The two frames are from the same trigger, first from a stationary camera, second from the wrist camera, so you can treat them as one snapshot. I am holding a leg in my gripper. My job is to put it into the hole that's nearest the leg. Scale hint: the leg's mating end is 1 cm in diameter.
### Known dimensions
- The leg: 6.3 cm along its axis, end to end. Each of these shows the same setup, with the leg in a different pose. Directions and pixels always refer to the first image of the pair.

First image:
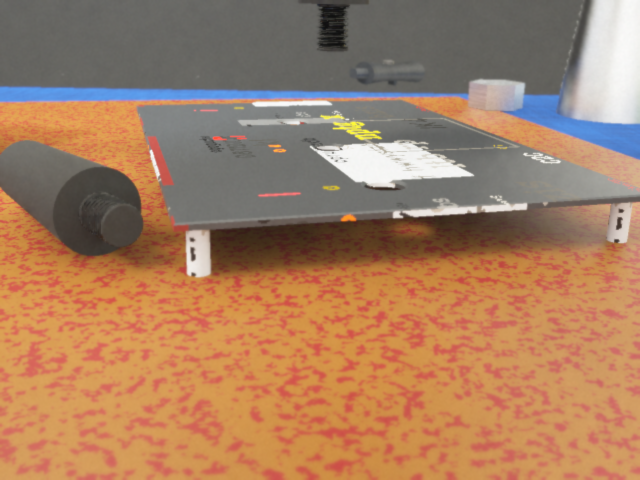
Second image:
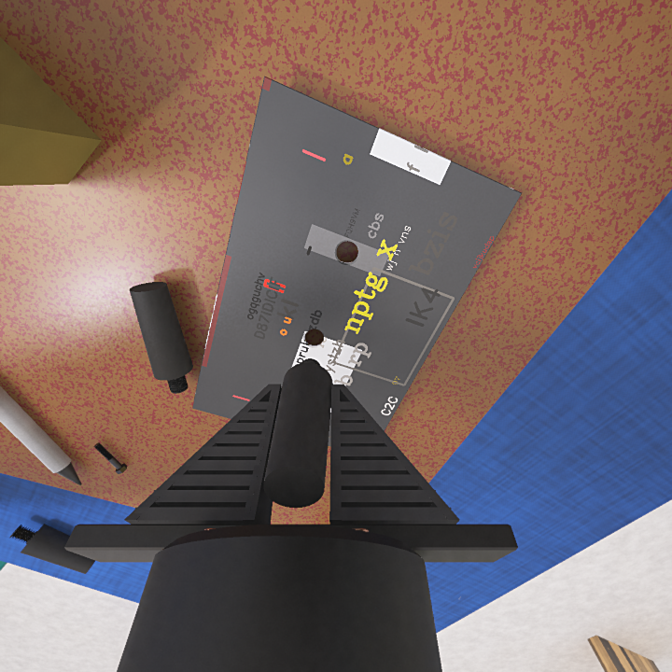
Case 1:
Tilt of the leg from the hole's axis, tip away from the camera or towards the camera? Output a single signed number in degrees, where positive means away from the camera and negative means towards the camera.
0
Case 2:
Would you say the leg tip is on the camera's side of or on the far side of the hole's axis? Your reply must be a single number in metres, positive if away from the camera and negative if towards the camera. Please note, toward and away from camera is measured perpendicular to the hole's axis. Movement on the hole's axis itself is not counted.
0.0000
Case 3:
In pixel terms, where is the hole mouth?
[330, 147]
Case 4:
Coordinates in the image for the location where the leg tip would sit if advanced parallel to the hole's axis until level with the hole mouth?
[330, 147]

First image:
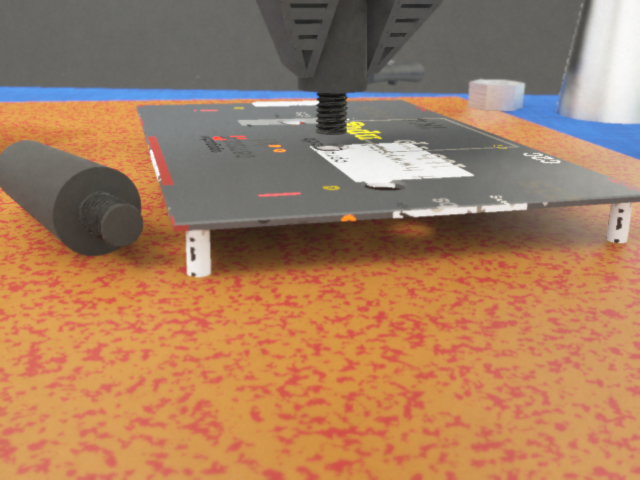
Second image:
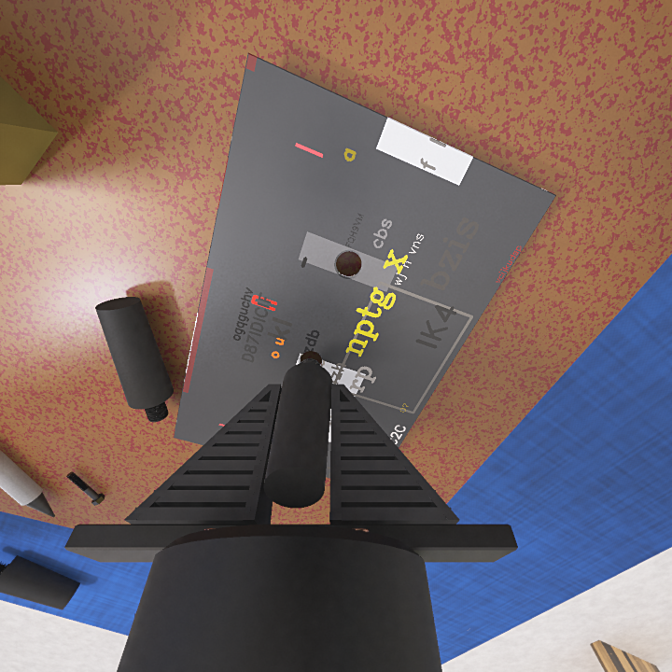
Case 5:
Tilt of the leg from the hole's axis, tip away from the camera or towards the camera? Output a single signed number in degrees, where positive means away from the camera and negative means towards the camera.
0
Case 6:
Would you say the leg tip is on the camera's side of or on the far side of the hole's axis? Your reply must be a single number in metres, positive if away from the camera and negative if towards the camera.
0.0000
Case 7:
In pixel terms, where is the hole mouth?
[330, 147]
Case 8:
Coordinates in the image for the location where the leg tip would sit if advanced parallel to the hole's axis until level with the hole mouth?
[330, 147]

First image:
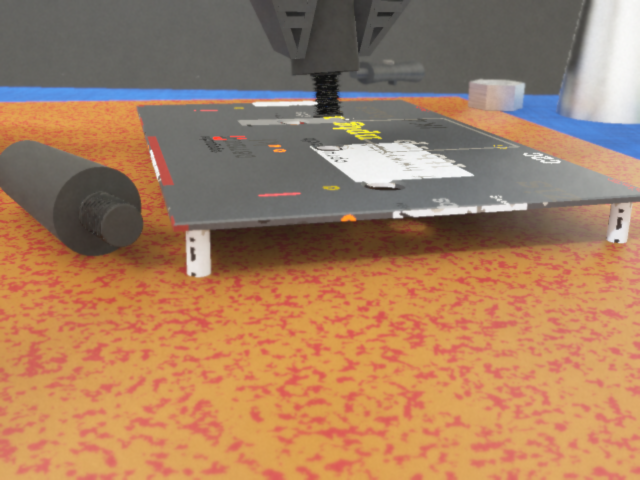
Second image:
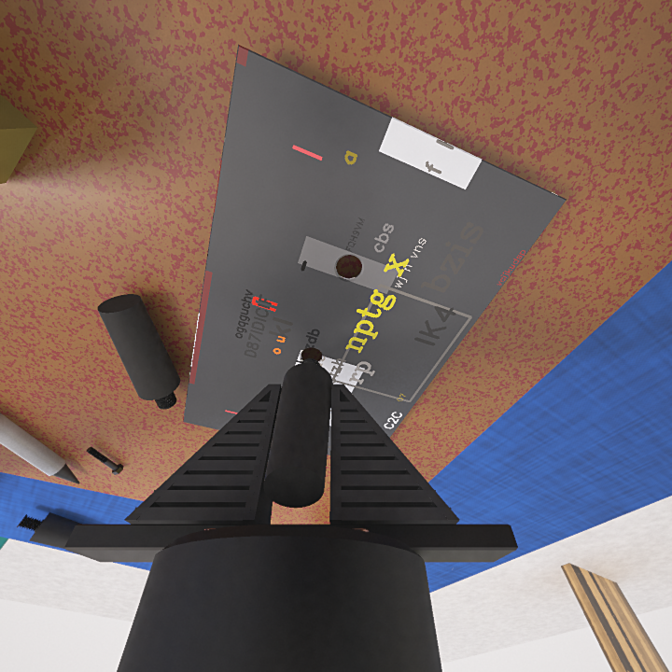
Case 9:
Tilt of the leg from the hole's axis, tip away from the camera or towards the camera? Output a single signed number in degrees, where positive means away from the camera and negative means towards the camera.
-7
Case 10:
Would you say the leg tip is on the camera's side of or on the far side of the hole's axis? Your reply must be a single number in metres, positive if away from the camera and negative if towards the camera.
0.0013
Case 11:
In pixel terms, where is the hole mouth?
[330, 147]
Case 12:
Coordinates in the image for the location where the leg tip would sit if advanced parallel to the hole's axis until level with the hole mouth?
[327, 146]

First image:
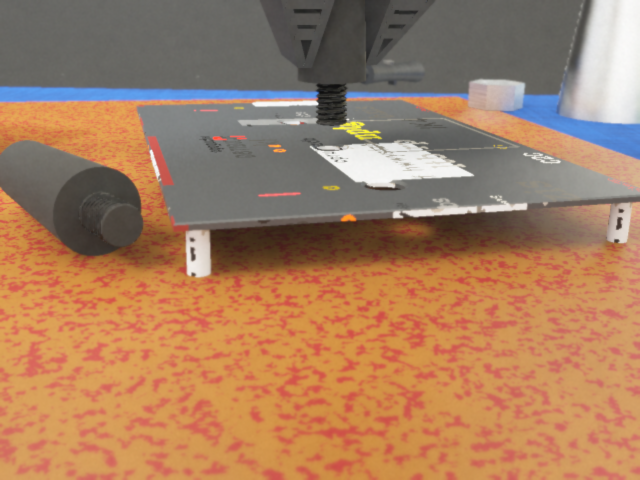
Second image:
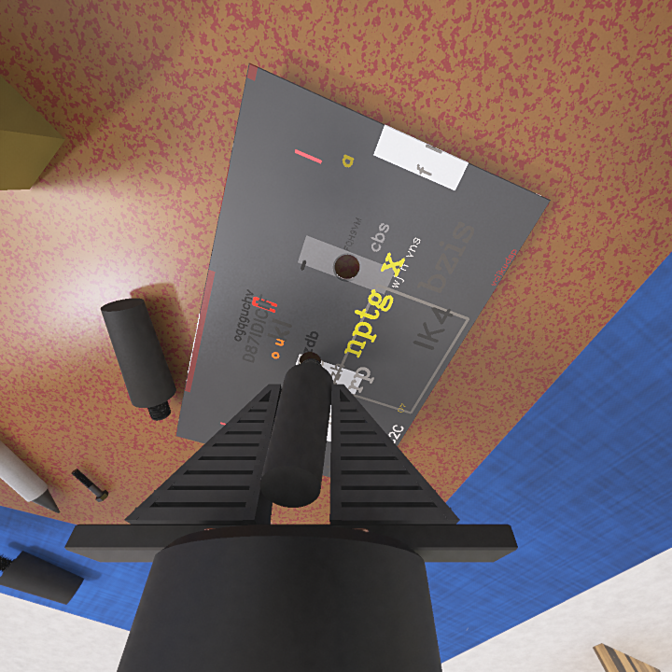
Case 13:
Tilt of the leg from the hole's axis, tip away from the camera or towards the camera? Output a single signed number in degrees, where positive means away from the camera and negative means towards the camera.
1
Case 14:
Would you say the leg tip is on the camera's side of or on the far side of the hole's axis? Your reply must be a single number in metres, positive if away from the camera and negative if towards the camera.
0.0021
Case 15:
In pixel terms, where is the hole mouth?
[330, 147]
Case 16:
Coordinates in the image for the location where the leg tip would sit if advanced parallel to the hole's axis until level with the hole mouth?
[330, 145]
